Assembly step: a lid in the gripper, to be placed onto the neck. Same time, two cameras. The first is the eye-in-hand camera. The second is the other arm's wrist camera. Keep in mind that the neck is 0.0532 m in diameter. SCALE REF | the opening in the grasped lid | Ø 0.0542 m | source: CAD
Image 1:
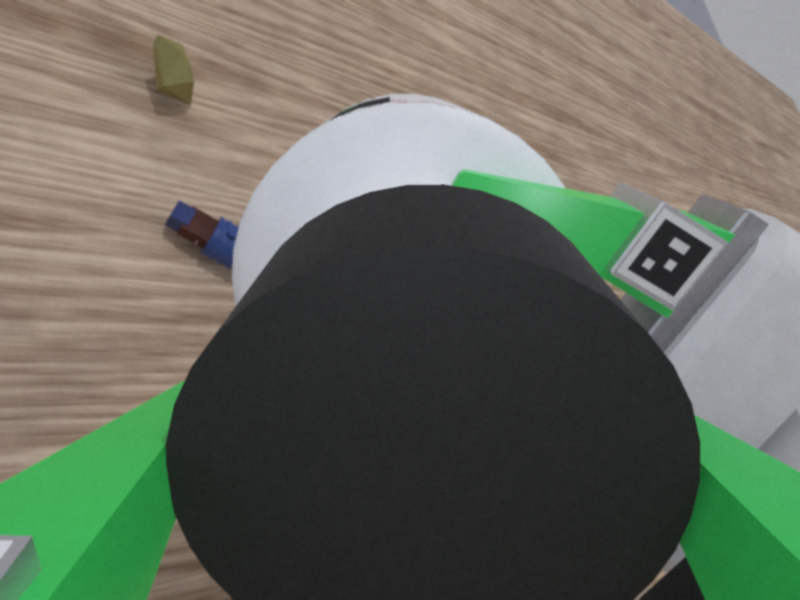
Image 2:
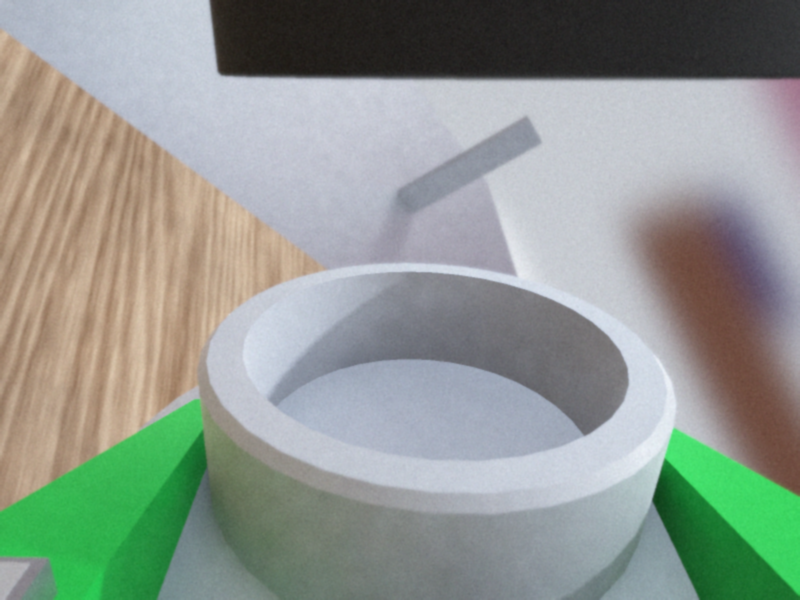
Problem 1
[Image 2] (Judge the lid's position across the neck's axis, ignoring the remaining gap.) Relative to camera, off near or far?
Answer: Far
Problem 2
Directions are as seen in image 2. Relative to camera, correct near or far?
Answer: Near
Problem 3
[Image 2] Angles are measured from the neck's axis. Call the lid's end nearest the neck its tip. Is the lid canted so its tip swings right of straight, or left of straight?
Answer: Right
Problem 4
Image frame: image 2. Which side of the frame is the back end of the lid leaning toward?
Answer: Left
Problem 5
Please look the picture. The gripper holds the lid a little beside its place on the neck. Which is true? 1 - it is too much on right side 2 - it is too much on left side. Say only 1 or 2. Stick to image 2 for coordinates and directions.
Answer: 1
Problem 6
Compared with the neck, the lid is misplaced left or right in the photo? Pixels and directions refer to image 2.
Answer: Right
